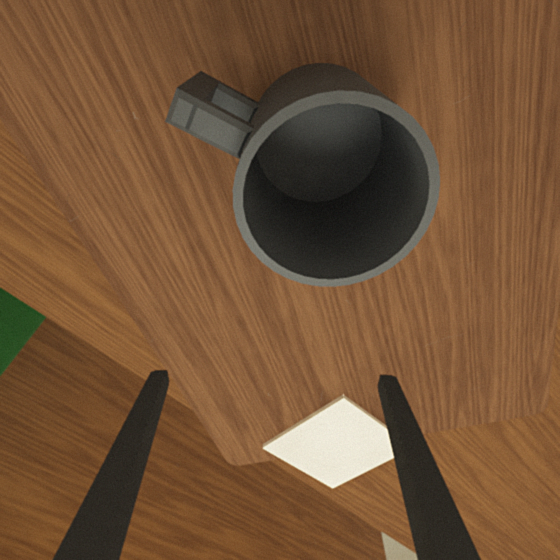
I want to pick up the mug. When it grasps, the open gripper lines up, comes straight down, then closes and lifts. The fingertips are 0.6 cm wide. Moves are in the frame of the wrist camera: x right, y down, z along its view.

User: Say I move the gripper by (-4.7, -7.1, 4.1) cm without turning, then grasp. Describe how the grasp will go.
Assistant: A finger hits the mug on the way in.

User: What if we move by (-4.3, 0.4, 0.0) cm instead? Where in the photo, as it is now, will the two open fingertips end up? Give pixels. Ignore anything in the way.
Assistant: (24, 389) and (235, 393)

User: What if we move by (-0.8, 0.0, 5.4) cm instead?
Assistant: (185, 345) and (329, 348)
